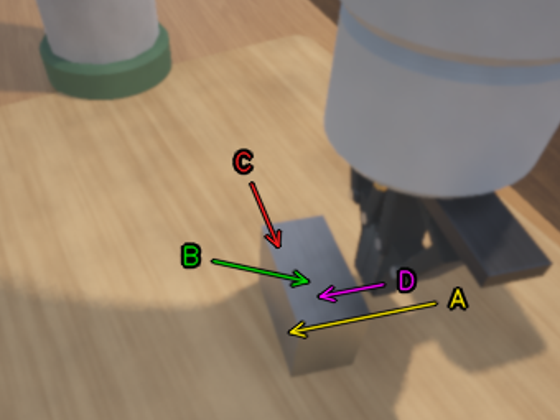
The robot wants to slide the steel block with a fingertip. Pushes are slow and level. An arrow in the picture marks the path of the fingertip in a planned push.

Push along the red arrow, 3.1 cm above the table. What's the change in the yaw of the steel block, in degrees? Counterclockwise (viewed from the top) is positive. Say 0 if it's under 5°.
6
